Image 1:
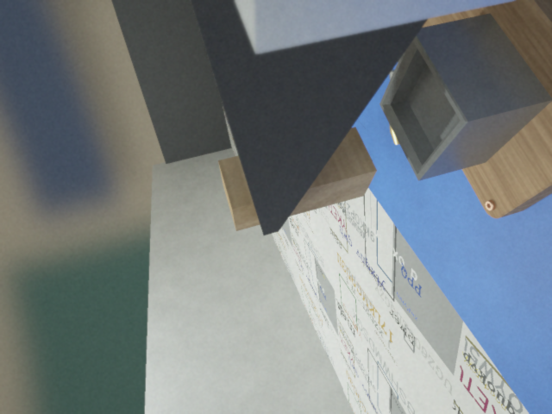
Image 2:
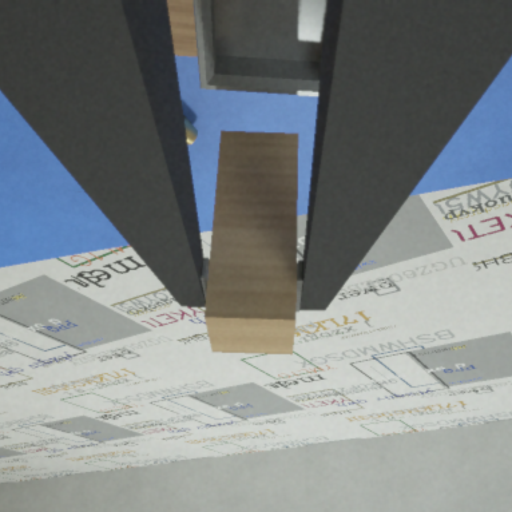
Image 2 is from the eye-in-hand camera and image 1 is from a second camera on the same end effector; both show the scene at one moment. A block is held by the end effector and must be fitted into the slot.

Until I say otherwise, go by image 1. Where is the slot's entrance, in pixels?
(414, 111)
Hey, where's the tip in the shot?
(360, 162)
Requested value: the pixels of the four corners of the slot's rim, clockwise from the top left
(412, 48), (453, 119), (417, 167), (385, 105)
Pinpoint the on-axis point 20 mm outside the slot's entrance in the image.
(359, 124)
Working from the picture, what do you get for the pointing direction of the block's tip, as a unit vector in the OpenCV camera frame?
[0.95, -0.26, 0.15]
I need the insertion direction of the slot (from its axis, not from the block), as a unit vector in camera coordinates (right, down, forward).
[0.95, -0.26, 0.15]
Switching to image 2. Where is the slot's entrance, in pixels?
(268, 37)
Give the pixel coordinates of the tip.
(260, 158)
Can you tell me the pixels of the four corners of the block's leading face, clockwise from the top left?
(220, 130), (298, 133), (295, 182), (225, 180)
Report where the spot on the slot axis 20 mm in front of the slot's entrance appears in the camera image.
(266, 98)
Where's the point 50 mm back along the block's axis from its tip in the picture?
(252, 319)
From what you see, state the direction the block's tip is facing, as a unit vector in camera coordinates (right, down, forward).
[0.02, -0.90, 0.43]
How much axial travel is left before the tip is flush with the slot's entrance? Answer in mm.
12 mm
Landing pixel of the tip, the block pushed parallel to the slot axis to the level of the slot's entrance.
(261, 126)
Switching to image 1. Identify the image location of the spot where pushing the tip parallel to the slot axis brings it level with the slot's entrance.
(386, 155)
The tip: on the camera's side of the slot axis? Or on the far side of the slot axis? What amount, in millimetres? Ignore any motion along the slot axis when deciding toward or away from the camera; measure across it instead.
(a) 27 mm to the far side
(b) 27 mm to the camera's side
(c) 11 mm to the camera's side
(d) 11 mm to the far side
a
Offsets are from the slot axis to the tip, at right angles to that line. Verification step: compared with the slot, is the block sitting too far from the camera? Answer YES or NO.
YES
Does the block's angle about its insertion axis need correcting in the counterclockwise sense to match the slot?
No.
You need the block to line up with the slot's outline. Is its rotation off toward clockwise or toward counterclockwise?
It's off toward counterclockwise.
